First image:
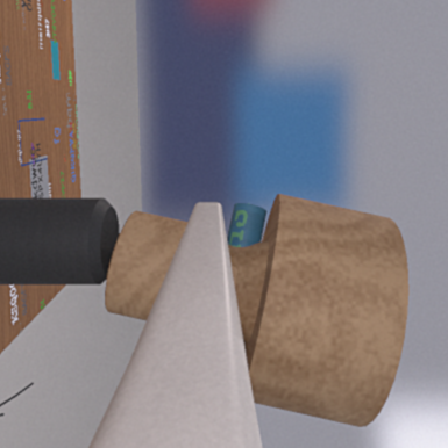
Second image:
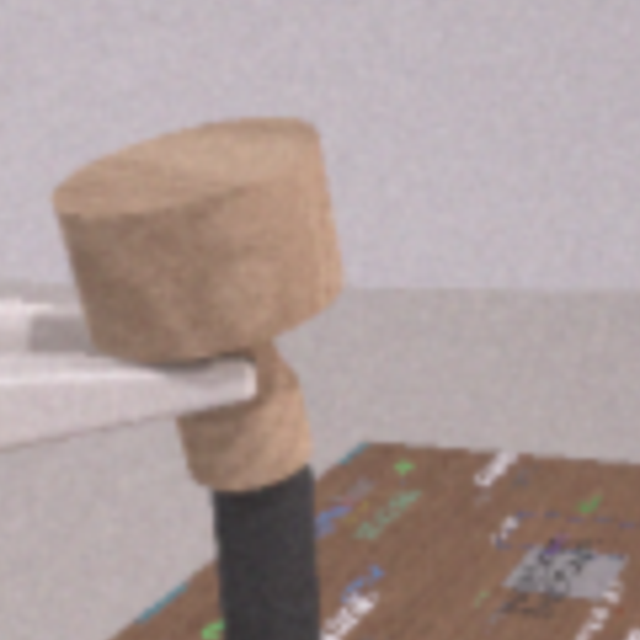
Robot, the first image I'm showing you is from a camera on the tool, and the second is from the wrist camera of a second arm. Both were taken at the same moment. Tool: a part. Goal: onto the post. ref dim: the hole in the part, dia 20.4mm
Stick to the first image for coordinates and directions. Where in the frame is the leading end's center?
(123, 260)
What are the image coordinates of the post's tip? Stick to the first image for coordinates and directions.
(110, 240)
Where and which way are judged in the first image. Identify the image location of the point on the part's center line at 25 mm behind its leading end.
(226, 283)
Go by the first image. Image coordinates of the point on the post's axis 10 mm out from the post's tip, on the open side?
(153, 240)
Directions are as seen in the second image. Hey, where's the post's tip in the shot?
(260, 463)
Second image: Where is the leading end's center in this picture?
(250, 458)
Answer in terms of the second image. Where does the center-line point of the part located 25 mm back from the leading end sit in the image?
(223, 341)
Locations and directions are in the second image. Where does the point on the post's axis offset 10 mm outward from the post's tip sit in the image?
(257, 414)
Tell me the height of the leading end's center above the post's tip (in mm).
3
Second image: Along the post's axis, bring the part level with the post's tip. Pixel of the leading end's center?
(251, 471)
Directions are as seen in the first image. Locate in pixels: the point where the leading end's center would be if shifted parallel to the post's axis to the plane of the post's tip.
(111, 260)
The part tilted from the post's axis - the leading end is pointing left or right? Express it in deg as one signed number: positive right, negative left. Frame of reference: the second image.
+8
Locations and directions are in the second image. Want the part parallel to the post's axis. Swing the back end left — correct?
no
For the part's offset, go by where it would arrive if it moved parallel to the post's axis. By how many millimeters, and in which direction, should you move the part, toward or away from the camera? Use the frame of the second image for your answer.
5 mm away from the camera
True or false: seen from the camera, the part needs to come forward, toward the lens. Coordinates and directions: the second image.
False
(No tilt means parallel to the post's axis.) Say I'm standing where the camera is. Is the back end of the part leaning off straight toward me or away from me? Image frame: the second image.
Toward
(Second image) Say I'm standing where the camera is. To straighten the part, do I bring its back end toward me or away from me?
Away
